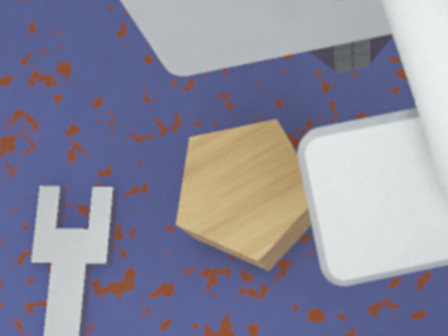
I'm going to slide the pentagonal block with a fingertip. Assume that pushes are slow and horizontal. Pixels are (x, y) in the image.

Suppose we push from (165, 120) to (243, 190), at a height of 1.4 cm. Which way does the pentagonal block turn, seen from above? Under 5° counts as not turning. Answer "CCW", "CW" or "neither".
neither
